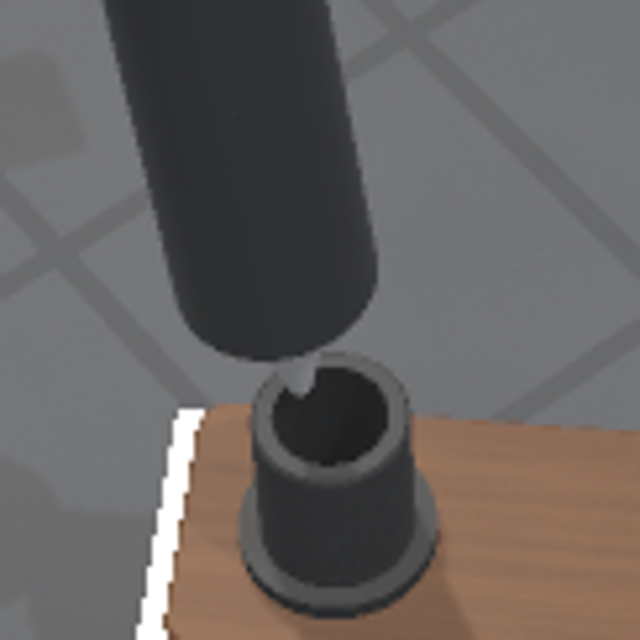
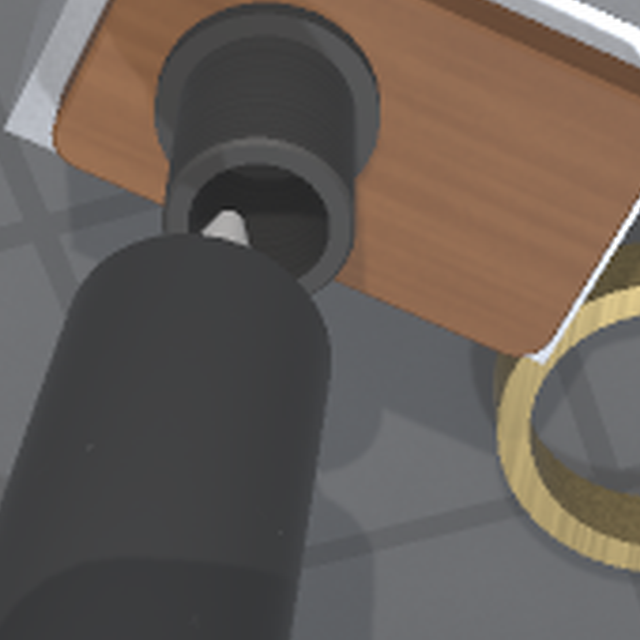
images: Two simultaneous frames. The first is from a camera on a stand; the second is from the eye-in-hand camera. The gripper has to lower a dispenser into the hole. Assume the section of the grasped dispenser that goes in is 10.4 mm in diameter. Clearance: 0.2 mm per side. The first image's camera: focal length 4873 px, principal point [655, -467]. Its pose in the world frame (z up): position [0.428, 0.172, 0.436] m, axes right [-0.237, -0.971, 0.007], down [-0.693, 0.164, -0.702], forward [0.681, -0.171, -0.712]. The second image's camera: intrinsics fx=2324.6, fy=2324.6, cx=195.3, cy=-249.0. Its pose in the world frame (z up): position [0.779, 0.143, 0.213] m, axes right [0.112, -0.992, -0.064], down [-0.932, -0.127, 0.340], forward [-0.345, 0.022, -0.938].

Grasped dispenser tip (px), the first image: [300, 385]
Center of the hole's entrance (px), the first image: [330, 416]
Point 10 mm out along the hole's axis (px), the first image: [325, 352]
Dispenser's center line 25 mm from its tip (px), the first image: [265, 224]
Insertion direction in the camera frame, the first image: [-0.01, 0.70, 0.71]
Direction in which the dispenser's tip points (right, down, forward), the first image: [0.07, 0.69, 0.72]
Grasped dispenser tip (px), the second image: [229, 222]
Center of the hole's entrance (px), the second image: [258, 226]
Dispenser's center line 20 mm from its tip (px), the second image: [191, 375]
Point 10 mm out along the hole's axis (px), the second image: [253, 300]
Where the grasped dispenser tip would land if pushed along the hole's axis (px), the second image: [231, 202]
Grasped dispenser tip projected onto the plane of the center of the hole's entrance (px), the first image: [302, 404]
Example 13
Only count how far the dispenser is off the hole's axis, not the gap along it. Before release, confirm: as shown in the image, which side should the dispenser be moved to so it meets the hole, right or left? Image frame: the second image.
Right
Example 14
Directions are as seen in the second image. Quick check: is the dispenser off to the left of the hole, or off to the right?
It's off to the left.
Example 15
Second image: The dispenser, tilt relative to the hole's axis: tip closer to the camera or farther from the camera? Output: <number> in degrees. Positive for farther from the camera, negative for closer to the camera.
1
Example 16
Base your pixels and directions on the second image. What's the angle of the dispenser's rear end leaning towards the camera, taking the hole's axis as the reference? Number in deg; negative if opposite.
1
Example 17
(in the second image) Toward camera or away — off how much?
1.9 mm toward the camera.
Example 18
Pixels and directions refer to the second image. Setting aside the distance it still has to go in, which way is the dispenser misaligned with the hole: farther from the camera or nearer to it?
Nearer
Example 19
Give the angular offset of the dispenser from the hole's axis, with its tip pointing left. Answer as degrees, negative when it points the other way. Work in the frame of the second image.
-5
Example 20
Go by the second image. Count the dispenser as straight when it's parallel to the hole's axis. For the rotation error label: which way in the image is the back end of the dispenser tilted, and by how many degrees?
Left, 5°
